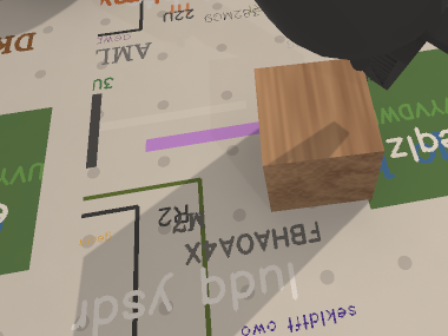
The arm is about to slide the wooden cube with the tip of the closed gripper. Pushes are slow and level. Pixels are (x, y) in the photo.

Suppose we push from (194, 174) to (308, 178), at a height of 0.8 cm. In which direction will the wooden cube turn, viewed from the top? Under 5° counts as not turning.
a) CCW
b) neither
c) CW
a
